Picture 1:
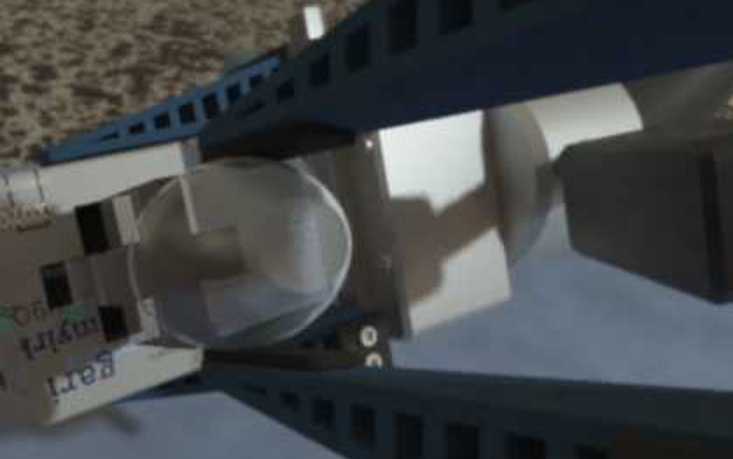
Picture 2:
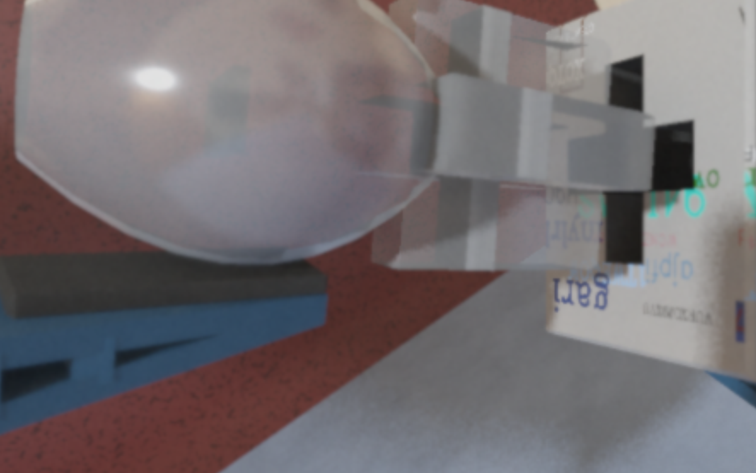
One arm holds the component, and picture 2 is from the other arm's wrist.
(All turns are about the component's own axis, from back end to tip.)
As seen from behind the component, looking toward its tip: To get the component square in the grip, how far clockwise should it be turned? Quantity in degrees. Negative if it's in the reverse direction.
12
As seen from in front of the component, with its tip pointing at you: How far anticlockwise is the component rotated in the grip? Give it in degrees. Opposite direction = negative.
-12
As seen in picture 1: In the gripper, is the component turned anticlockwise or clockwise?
anticlockwise
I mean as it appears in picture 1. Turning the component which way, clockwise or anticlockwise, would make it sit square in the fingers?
clockwise
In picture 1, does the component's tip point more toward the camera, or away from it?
away
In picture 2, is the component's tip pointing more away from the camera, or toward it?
away
